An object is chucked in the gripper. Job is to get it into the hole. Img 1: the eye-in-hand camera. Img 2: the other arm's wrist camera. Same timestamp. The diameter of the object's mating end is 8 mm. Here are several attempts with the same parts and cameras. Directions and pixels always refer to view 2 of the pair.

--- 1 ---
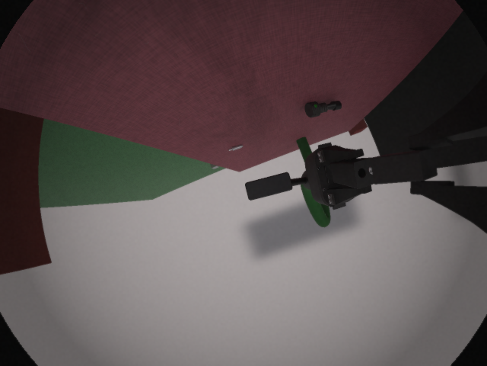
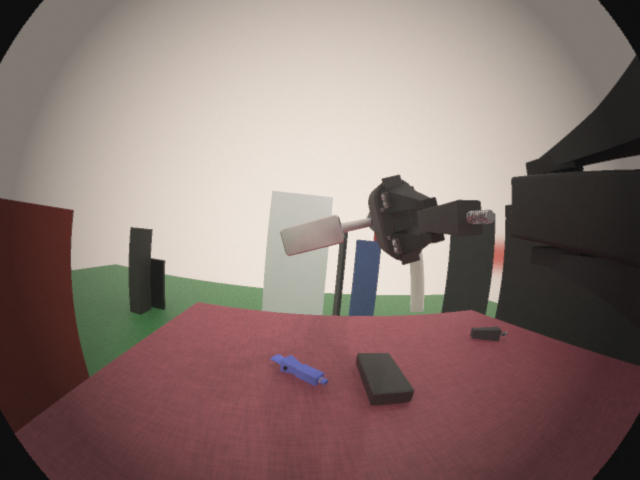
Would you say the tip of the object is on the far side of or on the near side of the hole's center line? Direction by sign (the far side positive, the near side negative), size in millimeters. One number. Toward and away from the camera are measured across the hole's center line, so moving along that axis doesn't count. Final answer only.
-2

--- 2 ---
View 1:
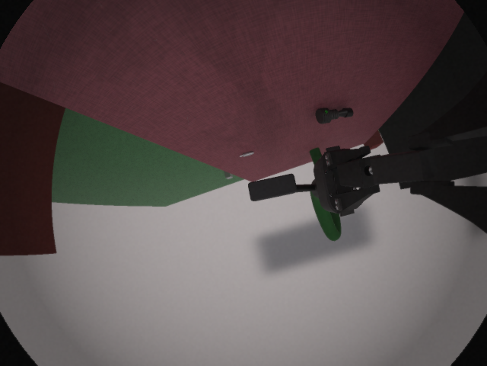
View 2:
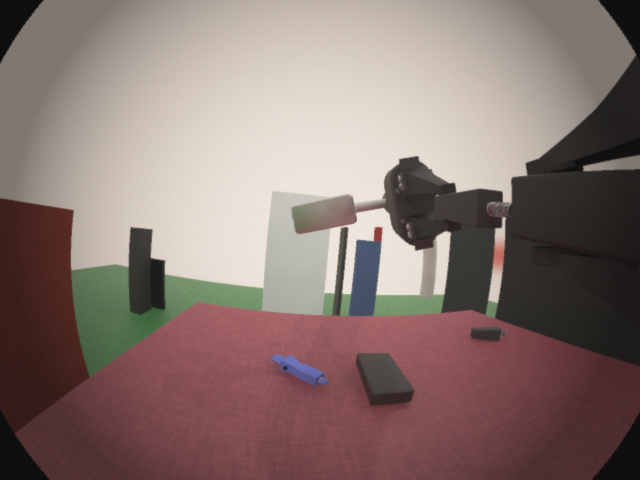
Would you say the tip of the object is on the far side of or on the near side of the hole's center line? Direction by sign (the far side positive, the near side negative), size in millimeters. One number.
0

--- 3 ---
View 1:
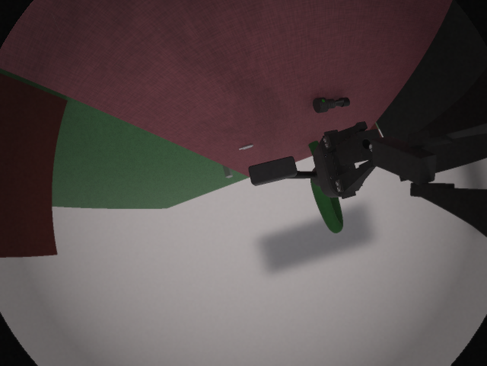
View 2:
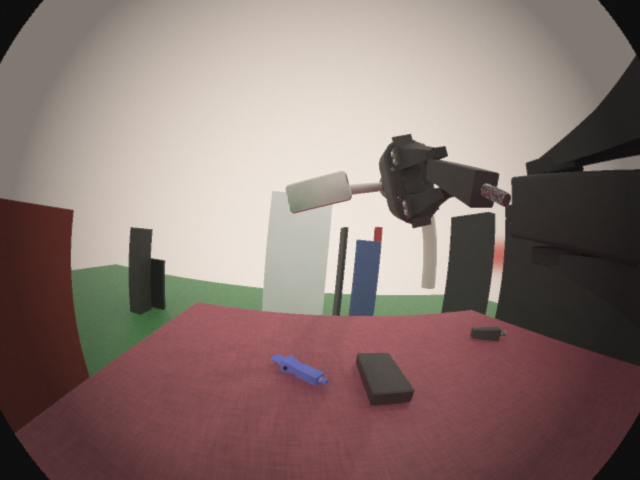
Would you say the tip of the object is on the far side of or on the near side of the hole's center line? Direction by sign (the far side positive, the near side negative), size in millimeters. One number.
-1

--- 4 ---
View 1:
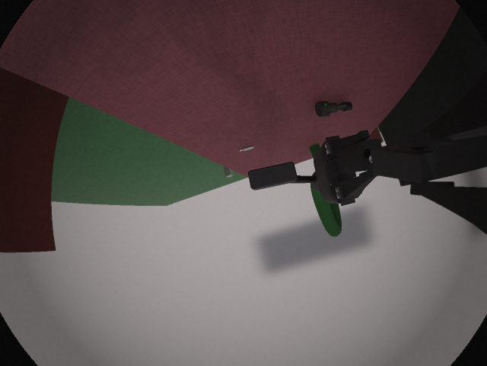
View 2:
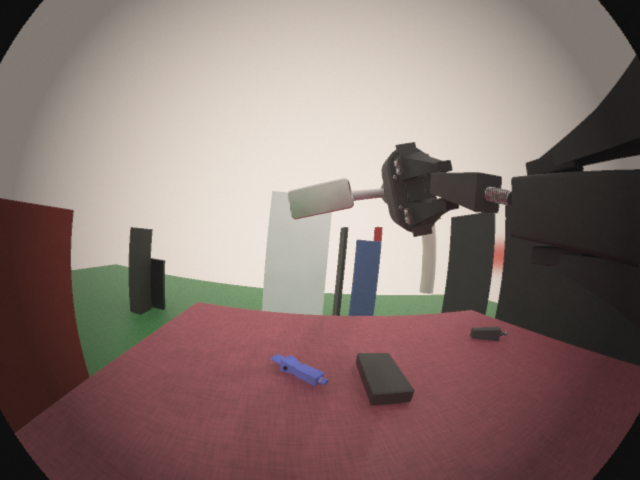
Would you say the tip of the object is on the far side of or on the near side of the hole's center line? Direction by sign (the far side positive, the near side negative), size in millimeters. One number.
-1

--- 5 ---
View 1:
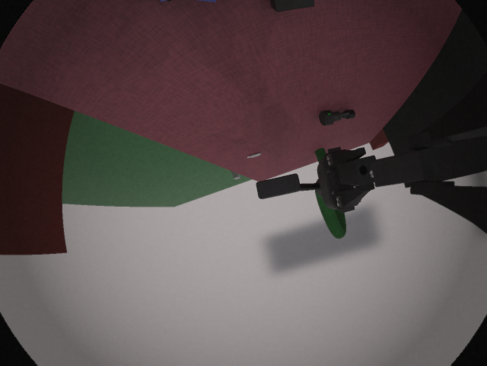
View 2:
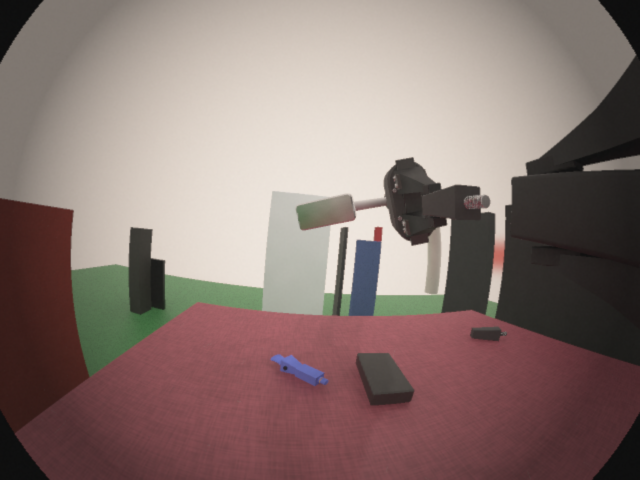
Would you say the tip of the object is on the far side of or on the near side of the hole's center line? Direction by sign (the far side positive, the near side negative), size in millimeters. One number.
-3
